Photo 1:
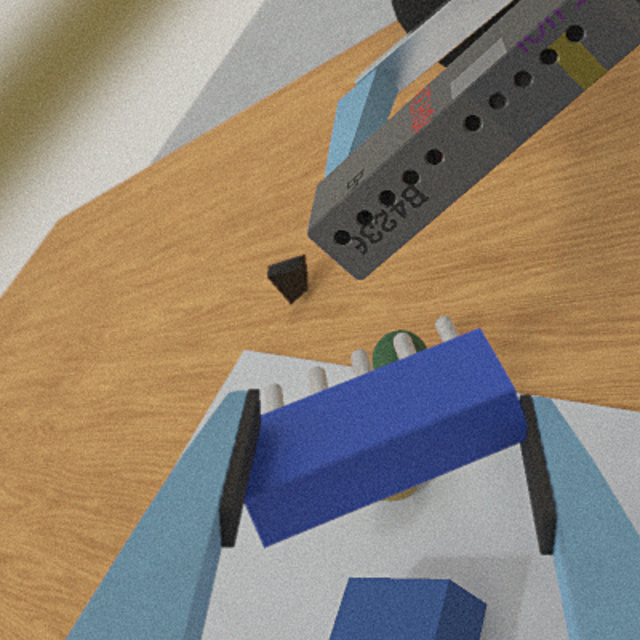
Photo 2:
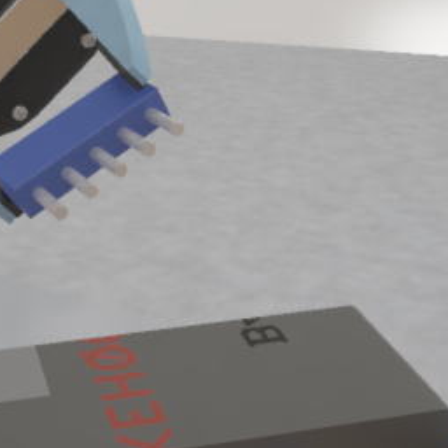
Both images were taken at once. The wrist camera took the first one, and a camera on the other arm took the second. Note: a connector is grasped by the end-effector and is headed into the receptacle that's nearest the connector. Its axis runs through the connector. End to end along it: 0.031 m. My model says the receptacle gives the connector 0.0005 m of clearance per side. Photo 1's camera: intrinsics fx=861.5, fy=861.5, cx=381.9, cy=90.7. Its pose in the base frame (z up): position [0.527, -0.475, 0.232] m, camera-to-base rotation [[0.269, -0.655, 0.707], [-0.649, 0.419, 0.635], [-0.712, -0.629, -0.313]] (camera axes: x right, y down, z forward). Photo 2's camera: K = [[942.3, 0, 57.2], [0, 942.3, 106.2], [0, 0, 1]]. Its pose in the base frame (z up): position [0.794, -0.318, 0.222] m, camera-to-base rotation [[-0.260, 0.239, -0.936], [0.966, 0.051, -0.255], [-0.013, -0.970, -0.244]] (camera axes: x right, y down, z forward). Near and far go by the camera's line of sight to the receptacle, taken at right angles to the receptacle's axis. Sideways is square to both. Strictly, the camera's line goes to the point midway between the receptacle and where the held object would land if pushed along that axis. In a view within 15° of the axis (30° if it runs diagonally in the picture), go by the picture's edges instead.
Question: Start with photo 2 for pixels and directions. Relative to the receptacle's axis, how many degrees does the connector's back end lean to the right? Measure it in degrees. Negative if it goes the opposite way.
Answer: -12
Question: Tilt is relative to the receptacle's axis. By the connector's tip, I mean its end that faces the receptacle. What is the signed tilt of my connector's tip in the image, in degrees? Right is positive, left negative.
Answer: 12°
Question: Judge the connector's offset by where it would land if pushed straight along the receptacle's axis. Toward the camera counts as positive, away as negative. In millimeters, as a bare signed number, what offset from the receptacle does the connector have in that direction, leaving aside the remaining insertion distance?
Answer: 2.7
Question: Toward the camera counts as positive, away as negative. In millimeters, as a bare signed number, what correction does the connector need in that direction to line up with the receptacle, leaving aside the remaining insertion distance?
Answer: -2.7
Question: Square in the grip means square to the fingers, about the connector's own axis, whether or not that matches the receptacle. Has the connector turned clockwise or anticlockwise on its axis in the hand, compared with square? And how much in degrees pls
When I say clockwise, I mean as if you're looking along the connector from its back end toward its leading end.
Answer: Anticlockwise, 19°
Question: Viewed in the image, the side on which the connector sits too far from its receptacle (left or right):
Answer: Right
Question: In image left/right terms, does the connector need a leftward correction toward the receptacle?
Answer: Yes
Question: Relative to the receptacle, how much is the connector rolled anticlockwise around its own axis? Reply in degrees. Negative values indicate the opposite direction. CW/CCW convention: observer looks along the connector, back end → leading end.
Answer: -27
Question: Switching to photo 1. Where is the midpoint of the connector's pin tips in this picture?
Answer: (359, 357)
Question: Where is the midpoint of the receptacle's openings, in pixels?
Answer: (387, 198)
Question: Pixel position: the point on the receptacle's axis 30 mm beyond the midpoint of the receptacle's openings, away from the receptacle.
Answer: (385, 261)
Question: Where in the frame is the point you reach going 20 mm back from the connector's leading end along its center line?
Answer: (377, 423)
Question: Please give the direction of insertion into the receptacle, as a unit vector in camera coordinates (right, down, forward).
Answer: [0.02, -0.33, 0.94]
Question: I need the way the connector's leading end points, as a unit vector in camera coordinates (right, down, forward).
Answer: [-0.17, -0.21, 0.96]
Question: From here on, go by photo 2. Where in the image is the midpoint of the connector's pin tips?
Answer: (120, 170)
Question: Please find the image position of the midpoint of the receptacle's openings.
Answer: (221, 362)
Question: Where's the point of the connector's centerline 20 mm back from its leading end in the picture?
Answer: (81, 143)
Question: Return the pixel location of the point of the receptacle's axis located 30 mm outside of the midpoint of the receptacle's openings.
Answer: (162, 267)
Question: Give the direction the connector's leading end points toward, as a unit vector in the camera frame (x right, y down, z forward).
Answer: [0.41, 0.26, -0.87]
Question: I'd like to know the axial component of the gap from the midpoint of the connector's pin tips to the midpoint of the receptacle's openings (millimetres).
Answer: 65.3 mm
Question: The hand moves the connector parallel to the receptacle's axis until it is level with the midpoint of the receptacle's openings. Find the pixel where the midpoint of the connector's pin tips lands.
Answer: (233, 338)
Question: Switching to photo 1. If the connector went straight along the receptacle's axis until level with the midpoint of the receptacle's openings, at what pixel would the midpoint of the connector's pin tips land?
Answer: (371, 192)
